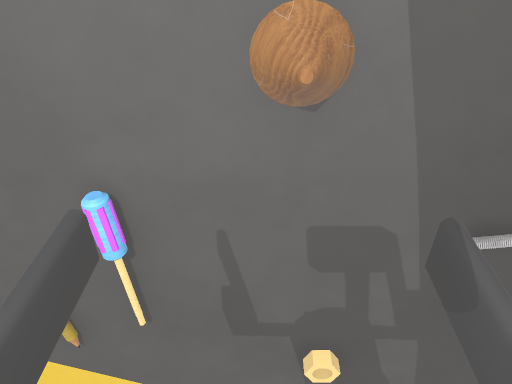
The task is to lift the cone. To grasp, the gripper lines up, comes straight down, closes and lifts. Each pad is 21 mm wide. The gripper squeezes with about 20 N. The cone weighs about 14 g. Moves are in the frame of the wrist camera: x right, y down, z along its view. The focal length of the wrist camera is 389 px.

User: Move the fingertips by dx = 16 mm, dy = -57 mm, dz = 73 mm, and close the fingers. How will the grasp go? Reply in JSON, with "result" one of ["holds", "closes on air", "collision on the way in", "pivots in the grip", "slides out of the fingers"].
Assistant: {"result": "slides out of the fingers"}

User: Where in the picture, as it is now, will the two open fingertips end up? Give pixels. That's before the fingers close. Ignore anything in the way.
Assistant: (192, 99) and (395, 102)

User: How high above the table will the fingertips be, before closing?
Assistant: 17 mm

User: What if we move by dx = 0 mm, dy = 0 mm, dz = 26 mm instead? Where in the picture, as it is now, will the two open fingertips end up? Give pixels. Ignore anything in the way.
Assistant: (124, 228) and (397, 234)

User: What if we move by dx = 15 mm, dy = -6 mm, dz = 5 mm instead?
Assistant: (150, 215) and (472, 222)
